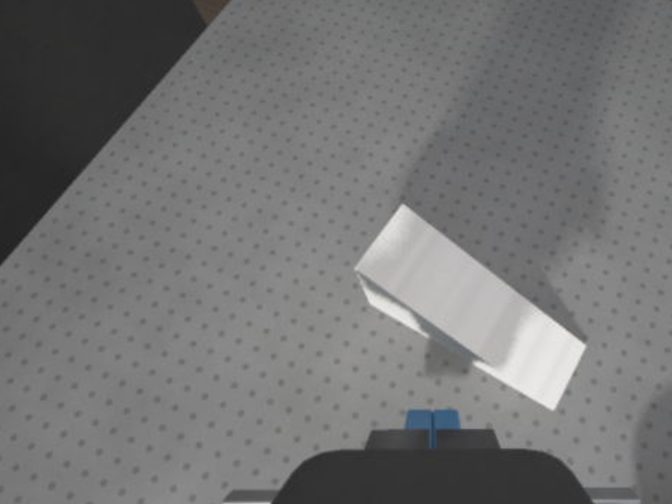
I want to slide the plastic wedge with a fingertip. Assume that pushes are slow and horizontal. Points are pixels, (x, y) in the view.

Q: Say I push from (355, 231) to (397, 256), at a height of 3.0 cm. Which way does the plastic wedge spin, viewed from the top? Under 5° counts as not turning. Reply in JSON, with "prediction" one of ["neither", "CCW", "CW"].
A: {"prediction": "neither"}

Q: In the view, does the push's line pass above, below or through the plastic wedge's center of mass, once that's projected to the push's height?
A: Through it

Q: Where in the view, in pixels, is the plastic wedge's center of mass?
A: (451, 301)

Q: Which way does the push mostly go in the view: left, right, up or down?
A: right
